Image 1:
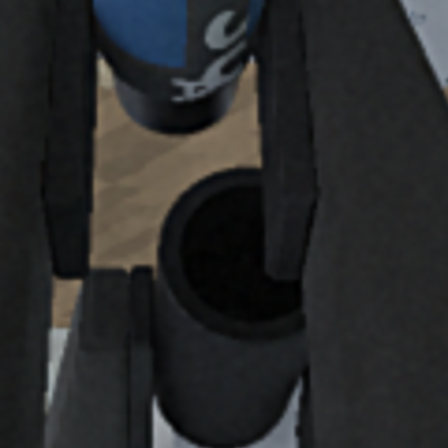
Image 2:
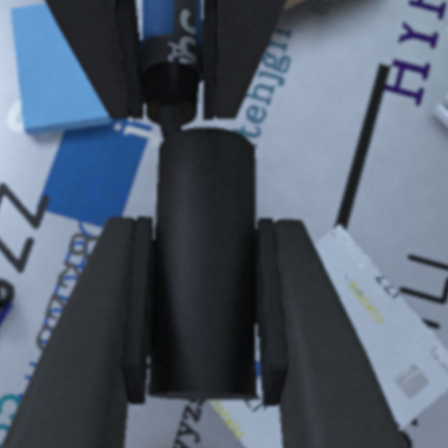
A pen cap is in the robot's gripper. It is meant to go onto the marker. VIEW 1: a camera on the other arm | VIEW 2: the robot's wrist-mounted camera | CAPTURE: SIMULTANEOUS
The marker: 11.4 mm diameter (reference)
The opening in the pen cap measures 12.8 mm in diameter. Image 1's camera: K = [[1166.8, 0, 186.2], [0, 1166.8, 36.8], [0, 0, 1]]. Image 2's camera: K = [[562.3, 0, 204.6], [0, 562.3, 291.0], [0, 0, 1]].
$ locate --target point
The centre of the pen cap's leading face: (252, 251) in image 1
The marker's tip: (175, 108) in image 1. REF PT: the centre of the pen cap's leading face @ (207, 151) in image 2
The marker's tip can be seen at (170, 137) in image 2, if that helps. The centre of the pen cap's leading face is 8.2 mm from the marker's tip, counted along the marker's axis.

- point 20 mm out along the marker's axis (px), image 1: (174, 199)
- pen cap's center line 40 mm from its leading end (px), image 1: (222, 374)
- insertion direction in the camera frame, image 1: [0.02, -0.51, -0.86]
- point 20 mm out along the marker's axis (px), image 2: (169, 235)
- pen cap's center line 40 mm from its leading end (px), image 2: (202, 386)
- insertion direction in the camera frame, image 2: [0.00, -0.97, 0.24]
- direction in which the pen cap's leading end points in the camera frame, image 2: [0.02, -0.97, 0.26]
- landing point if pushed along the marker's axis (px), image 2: (206, 109)
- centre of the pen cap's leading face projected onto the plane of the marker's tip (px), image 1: (258, 216)

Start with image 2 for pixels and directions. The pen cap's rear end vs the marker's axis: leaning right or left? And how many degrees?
left, 1°

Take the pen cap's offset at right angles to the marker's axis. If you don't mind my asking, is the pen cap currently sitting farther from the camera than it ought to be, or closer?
closer

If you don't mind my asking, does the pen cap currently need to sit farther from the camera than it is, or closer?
farther

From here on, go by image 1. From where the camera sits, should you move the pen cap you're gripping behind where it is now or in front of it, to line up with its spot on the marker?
Behind

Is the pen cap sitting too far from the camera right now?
No
